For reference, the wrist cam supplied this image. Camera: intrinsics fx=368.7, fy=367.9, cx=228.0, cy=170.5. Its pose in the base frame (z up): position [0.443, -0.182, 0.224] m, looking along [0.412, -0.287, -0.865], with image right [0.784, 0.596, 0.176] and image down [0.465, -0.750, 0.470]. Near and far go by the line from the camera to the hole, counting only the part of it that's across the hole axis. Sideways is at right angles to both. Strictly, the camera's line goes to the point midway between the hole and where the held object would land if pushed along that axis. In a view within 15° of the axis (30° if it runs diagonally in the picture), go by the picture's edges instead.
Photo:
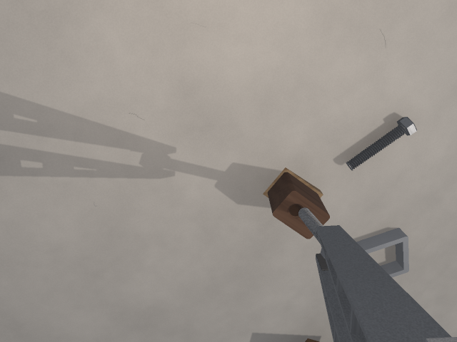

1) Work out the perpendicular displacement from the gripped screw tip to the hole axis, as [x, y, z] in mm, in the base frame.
[-3.3, -3.2, -0.7]
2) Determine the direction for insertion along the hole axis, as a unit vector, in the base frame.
[0.22, 0.00, -0.98]
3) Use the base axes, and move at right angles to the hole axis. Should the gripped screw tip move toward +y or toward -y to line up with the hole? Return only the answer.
-y
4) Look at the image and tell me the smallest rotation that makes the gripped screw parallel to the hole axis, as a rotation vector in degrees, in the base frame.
[7, -5, 2]
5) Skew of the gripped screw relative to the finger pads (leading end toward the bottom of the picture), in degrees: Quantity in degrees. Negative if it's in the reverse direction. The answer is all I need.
3
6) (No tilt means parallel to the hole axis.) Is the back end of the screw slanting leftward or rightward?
It slants rightward.
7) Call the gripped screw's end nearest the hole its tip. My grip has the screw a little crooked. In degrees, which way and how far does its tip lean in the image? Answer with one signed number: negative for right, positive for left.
9°
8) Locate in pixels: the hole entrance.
(295, 211)
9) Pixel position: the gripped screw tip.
(303, 212)
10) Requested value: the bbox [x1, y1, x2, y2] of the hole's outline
[289, 205, 302, 217]
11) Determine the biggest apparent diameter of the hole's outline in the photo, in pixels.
13 px
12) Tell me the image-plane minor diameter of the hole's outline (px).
11 px
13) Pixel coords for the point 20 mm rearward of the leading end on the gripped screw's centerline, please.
(315, 226)
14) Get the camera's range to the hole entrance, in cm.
24.7 cm
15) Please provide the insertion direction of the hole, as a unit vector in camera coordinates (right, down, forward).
[0.00, -0.36, 0.93]
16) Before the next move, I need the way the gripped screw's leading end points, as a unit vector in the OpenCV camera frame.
[-0.14, -0.30, 0.94]
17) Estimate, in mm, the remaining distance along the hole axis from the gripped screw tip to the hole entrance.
3 mm
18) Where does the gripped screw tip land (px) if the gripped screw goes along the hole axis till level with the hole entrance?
(303, 210)
